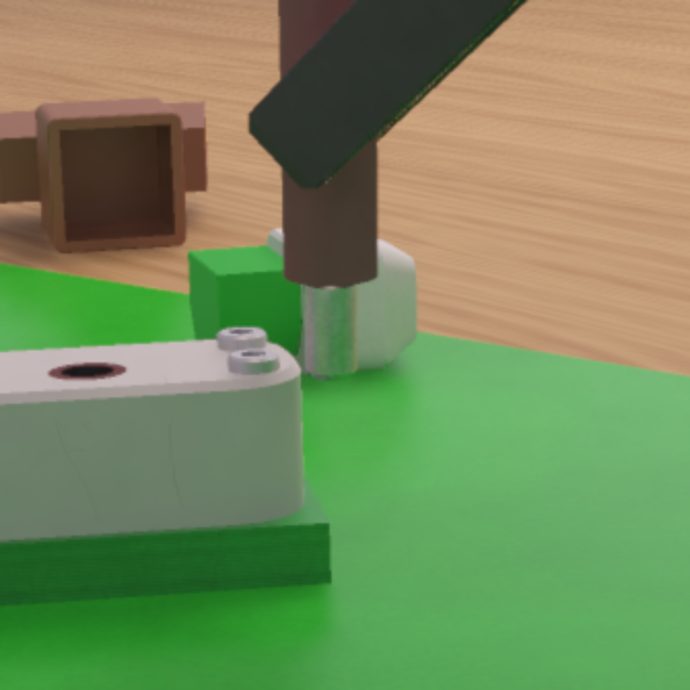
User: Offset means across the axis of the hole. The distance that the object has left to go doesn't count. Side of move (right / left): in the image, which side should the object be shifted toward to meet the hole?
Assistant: Left
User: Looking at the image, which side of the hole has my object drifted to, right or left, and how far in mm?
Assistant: Right, 26.4 mm
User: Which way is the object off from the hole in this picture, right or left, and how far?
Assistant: Right, 26.4 mm
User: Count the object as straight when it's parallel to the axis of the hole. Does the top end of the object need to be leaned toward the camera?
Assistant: No
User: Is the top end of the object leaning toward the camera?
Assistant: Yes
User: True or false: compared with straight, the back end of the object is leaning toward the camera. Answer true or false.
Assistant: true
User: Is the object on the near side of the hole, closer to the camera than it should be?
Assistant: Yes
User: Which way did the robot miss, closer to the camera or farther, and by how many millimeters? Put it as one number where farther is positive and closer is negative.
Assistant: -8.2 mm
